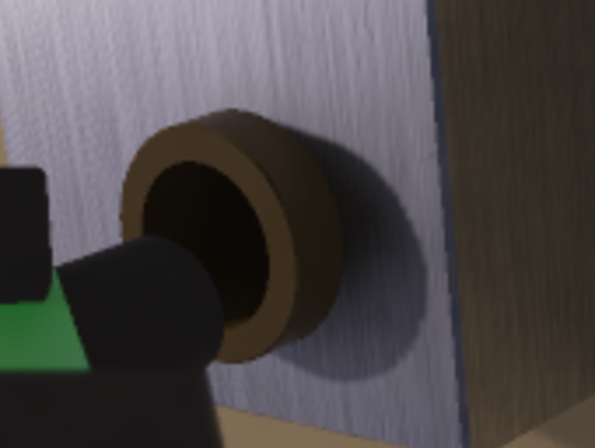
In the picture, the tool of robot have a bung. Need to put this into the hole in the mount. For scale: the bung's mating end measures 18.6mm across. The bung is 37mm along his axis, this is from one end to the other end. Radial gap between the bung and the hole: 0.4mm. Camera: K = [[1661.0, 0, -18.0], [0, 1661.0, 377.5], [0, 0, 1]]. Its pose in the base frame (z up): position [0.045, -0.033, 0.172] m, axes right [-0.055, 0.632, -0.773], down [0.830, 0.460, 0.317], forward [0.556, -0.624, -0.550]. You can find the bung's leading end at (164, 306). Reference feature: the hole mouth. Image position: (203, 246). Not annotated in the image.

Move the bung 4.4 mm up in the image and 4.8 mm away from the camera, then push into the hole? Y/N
No. Tilt the bung's tail end 4 degrees up in the image and 5 degrees away from the camera, pivoting on its leading end. Then make that move, and push it straight in.
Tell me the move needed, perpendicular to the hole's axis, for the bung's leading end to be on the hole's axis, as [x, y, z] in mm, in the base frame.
[-0.2, -6.5, 0.0]
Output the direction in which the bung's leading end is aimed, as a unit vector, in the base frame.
[0.00, -0.11, -0.99]
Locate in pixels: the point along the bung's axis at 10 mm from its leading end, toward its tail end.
(101, 340)
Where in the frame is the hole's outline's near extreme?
(260, 222)
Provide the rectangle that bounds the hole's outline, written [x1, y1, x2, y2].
[142, 161, 269, 330]
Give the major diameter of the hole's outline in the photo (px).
175 px
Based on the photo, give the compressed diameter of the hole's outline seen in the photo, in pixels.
118 px
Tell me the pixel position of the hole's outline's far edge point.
(150, 268)
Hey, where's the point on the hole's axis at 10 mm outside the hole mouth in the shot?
(138, 272)
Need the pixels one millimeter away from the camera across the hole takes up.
6.1
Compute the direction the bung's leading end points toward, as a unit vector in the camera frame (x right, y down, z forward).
[0.70, -0.37, 0.61]
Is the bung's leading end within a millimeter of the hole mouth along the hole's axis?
No
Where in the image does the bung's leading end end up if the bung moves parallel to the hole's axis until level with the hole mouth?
(245, 273)
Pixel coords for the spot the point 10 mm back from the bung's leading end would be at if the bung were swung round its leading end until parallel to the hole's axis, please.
(93, 335)
